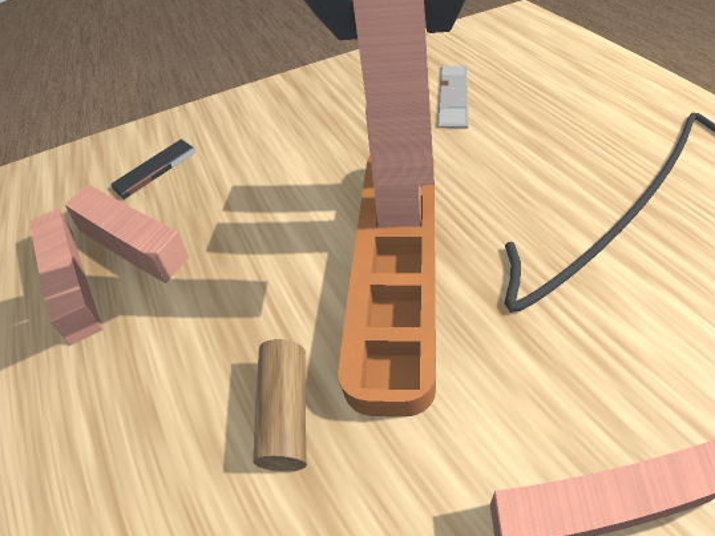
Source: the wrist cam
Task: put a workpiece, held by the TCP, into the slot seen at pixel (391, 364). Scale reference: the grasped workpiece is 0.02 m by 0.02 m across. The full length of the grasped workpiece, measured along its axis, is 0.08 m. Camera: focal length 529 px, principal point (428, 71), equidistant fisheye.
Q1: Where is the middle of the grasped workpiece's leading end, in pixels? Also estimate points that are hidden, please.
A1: (406, 168)

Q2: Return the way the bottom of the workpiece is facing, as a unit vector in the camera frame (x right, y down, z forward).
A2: [0.05, 0.86, 0.50]

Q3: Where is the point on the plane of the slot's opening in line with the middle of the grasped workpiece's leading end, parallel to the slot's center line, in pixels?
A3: (412, 267)

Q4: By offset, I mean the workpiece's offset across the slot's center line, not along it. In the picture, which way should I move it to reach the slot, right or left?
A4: left

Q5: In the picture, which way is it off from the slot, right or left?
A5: right

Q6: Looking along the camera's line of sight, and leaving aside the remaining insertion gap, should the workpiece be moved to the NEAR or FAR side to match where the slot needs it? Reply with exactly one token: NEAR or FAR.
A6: NEAR

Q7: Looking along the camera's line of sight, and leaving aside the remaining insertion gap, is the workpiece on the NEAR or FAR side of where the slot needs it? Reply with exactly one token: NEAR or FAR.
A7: FAR

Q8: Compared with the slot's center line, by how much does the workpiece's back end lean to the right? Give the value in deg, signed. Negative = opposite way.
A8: -2

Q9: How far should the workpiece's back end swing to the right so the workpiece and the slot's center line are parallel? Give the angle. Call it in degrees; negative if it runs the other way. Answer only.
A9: 2

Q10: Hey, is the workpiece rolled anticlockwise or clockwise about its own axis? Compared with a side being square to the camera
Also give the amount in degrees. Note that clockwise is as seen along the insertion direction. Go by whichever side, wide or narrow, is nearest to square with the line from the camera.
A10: 4 deg clockwise

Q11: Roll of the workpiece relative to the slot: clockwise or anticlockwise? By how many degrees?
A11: 2 deg anticlockwise
